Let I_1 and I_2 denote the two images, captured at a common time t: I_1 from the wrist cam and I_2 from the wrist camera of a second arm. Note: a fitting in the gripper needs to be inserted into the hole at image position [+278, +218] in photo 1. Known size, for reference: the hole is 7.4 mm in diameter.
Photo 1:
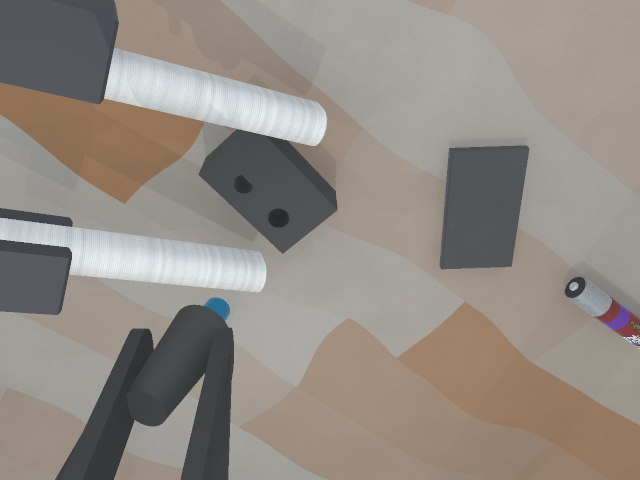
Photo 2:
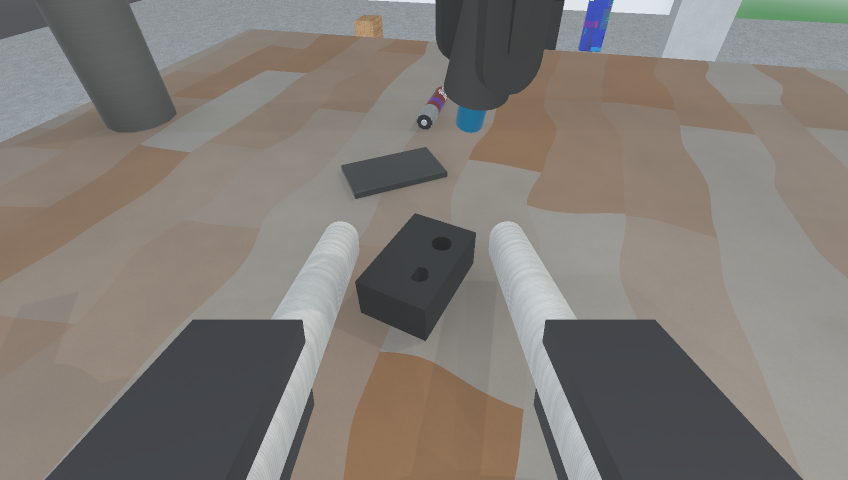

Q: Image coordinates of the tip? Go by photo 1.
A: (218, 307)

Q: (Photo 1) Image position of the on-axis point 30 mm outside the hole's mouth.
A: (274, 262)

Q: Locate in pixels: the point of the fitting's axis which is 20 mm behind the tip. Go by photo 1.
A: (184, 354)

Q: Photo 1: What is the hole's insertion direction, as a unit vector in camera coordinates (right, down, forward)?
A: [-0.02, -0.48, 0.88]

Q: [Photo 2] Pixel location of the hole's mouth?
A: (441, 243)

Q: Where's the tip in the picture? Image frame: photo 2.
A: (469, 123)

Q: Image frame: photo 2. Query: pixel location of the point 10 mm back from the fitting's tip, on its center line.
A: (476, 89)

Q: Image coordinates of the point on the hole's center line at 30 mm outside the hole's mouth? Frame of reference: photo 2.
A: (443, 172)

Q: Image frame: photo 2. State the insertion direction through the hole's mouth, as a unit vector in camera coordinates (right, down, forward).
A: [0.02, 0.74, 0.67]

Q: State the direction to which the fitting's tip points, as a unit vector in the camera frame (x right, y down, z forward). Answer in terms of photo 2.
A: [-0.07, 0.55, 0.84]

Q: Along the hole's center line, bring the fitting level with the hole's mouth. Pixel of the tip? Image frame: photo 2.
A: (459, 268)

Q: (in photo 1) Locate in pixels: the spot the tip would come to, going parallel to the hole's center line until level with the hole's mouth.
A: (238, 220)

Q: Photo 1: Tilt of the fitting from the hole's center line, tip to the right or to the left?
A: right

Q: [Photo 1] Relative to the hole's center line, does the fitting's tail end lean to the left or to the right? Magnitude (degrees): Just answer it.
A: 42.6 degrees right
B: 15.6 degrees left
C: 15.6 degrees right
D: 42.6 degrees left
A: B

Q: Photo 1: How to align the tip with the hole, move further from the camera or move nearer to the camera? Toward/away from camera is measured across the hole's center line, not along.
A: nearer

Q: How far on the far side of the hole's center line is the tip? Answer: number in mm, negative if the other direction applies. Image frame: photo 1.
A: +4

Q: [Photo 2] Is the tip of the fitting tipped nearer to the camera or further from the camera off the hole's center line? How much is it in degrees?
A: 14.6 degrees further

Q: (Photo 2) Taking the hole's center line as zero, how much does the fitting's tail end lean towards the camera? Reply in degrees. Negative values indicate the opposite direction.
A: +14.6

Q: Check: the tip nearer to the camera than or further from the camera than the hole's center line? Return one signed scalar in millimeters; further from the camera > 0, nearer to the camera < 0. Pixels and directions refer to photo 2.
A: -12

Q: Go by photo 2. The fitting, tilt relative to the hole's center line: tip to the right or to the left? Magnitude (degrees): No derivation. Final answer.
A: 6.1 degrees left

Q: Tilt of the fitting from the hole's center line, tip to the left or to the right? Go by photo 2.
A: left
